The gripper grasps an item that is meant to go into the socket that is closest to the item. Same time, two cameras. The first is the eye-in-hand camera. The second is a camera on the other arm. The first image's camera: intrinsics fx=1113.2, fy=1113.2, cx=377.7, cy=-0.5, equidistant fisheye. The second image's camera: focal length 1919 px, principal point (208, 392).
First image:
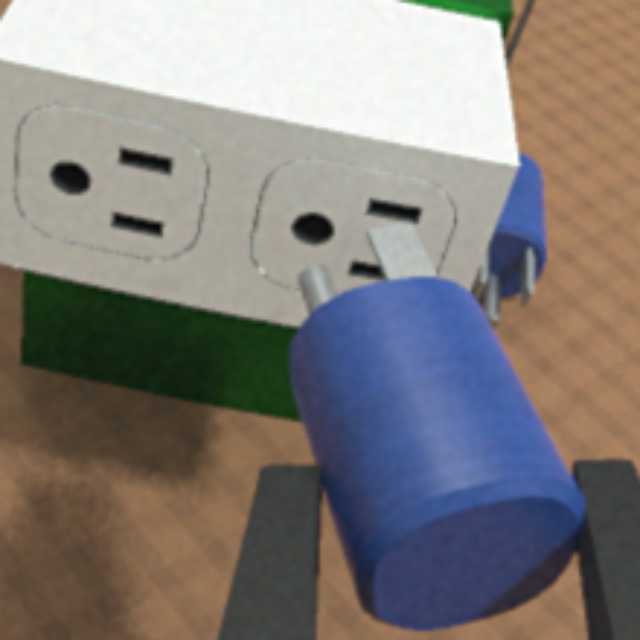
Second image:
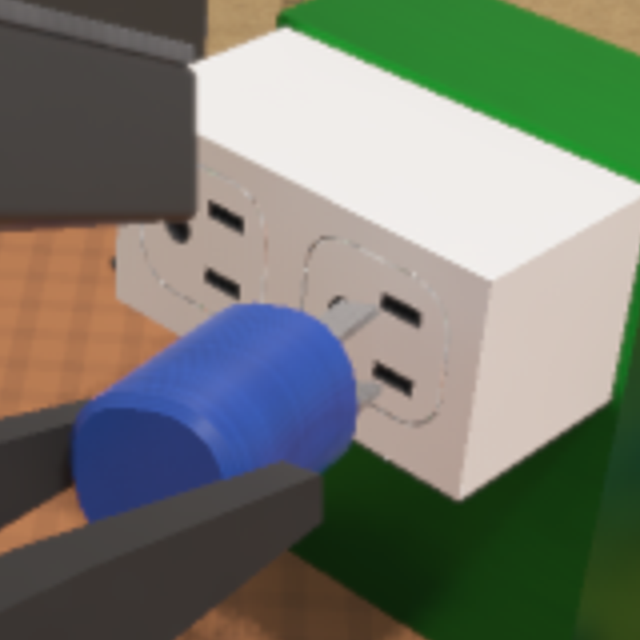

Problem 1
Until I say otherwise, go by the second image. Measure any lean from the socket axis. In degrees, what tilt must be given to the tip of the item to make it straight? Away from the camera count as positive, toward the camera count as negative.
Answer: -16°
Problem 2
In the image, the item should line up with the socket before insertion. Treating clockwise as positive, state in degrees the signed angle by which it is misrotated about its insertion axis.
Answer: -13°
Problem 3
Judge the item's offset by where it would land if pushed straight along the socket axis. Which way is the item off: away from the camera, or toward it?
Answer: toward
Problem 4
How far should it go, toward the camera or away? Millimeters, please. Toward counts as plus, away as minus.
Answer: -1.9 mm
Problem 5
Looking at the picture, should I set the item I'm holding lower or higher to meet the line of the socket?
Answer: lower
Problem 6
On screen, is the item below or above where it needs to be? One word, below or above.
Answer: above
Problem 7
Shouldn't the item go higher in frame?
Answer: No
